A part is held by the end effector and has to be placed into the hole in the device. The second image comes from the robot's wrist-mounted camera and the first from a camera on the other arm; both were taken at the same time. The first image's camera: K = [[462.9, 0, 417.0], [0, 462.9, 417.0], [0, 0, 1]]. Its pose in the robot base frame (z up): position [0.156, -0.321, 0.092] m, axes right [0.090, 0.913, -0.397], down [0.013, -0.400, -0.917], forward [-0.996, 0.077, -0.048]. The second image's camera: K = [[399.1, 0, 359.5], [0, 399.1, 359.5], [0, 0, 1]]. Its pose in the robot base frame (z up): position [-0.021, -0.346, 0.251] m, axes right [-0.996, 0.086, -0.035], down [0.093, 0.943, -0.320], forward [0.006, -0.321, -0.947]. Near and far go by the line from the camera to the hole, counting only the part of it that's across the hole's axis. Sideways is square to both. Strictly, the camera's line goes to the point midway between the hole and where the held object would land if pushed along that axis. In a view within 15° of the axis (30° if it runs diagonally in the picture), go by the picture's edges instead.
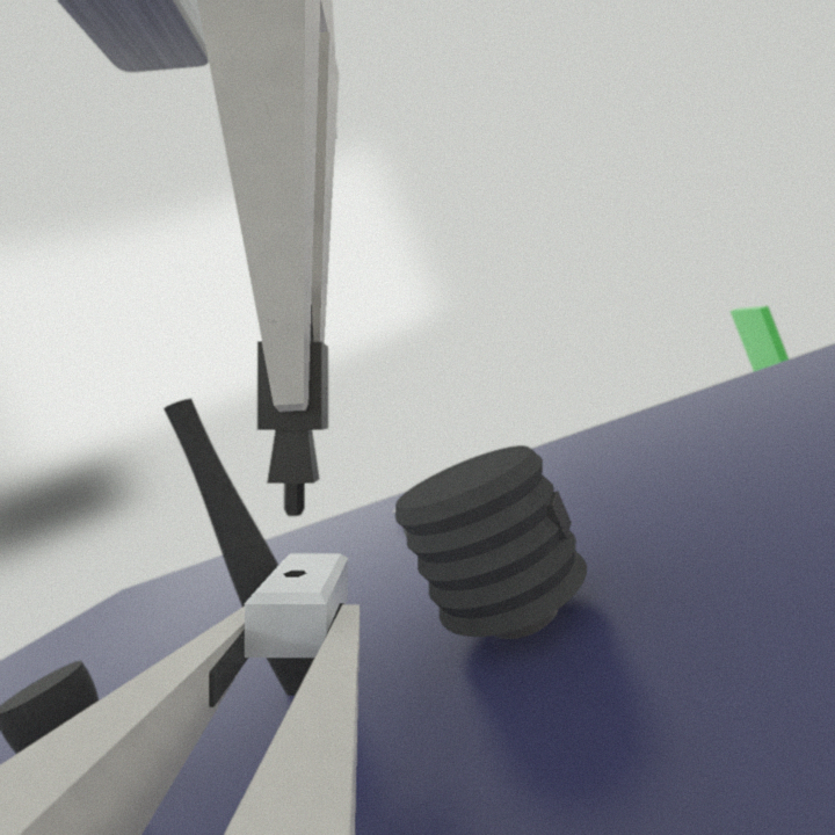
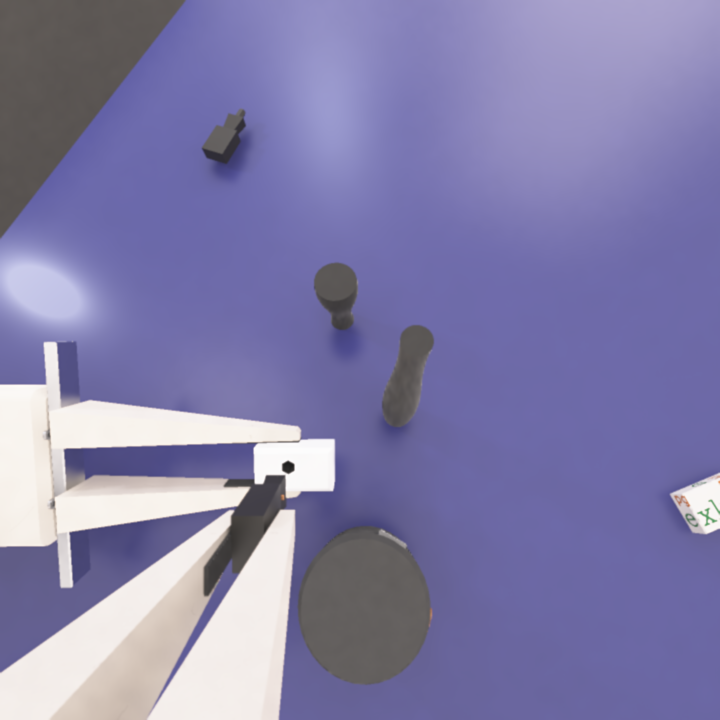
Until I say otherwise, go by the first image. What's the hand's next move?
It's lined up and straight, so push it straight in.
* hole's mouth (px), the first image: (295, 573)
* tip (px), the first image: (294, 515)
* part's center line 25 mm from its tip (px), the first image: (294, 430)
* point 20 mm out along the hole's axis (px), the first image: (294, 505)
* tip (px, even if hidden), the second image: (281, 480)
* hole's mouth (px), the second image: (288, 467)
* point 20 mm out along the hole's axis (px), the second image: (279, 483)
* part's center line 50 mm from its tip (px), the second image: (247, 544)
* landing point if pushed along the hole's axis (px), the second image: (288, 466)
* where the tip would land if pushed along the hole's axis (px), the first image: (294, 573)

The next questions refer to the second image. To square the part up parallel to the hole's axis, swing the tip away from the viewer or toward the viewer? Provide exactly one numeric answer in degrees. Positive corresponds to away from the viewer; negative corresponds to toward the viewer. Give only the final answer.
0
